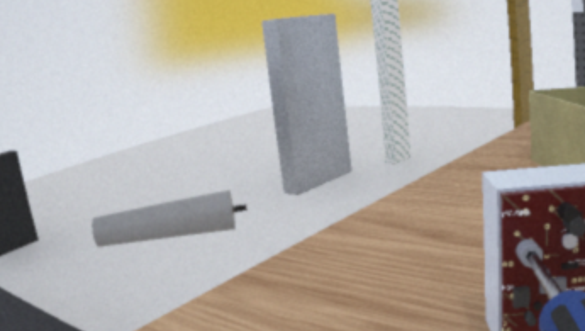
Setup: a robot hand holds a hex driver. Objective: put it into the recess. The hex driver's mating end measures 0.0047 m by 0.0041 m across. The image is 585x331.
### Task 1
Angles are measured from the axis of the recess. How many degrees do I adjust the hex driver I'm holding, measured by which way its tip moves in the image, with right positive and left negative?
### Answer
-3°
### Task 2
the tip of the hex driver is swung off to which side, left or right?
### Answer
right
